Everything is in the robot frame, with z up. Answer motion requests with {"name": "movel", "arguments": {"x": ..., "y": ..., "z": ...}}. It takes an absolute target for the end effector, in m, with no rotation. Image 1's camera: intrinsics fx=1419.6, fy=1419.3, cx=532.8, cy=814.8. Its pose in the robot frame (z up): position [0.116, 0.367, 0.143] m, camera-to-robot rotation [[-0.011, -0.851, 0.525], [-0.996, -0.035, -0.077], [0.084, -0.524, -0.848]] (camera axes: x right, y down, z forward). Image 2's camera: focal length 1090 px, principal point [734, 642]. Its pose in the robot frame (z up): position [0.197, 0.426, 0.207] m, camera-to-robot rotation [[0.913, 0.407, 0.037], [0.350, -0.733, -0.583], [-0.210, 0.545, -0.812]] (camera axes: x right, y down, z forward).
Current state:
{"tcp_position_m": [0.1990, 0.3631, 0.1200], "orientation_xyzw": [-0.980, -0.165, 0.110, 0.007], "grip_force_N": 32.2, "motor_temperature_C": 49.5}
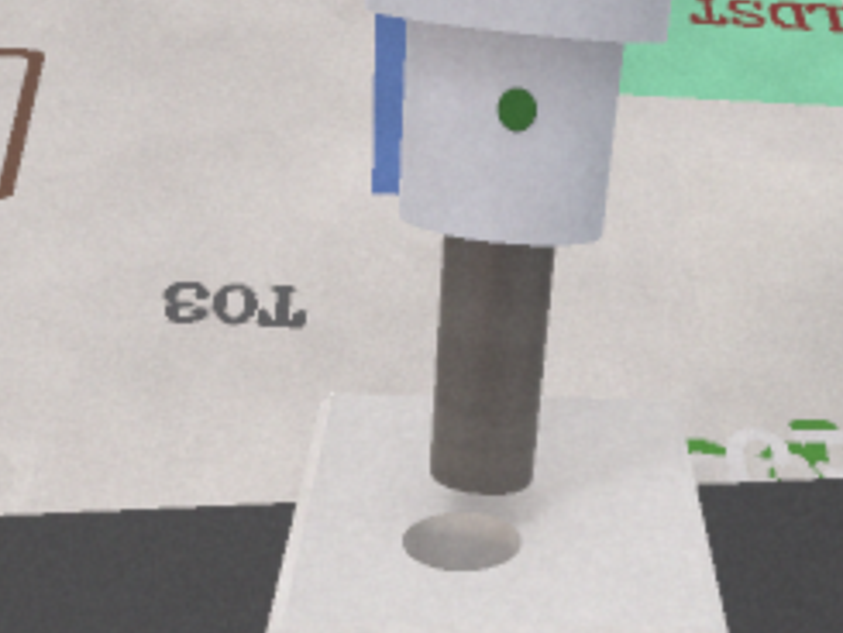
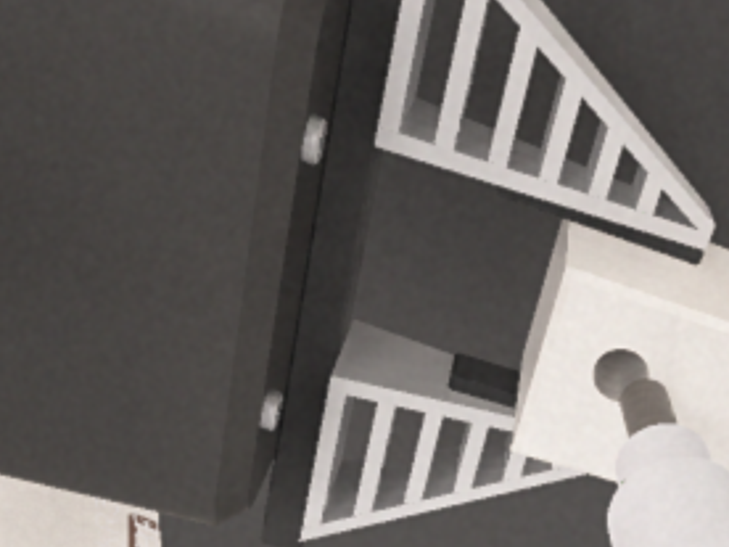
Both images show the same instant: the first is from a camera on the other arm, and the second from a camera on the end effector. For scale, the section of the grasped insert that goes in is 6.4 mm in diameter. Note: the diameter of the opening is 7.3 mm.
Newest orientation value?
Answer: [-0.980, -0.165, 0.110, 0.007]
